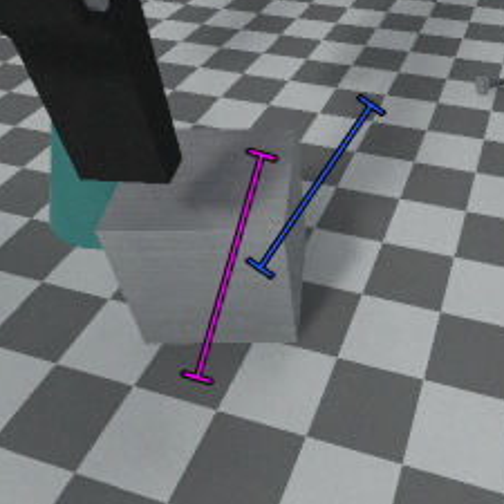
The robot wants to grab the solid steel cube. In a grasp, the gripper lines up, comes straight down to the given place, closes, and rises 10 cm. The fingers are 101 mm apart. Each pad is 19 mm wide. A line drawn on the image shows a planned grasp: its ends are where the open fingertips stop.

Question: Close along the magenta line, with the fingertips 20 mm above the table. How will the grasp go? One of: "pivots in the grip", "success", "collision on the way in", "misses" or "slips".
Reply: success
